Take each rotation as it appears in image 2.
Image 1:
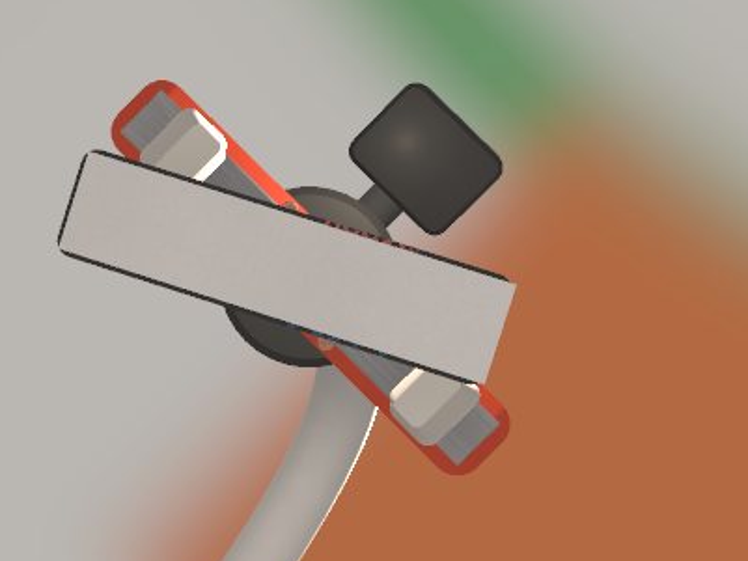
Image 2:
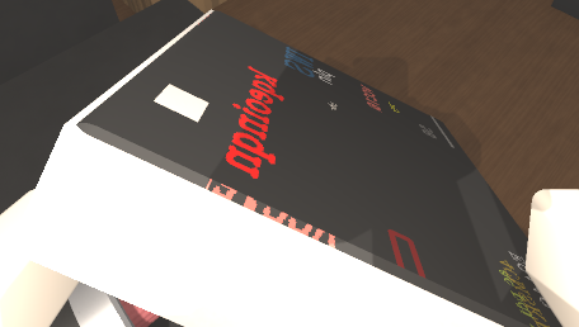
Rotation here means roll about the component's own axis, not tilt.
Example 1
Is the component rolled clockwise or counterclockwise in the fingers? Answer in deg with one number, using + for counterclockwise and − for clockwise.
-27
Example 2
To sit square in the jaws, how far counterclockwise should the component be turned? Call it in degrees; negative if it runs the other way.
27
